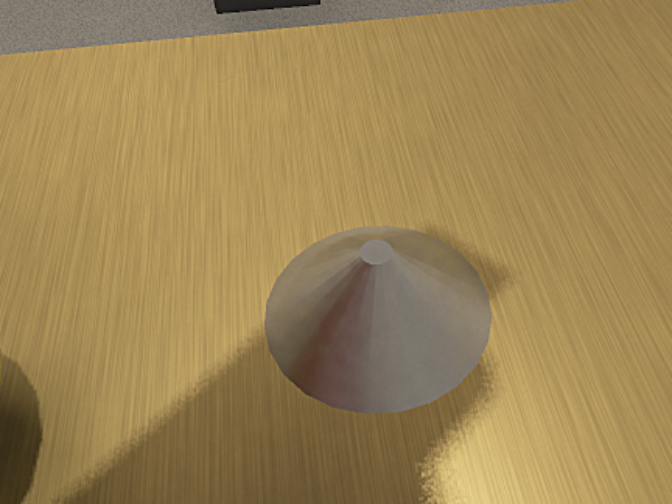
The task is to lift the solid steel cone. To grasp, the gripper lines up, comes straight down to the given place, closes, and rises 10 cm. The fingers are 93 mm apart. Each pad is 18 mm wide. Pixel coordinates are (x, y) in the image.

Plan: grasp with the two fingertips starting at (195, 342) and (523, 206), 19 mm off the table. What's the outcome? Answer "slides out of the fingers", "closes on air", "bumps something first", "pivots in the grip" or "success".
slides out of the fingers
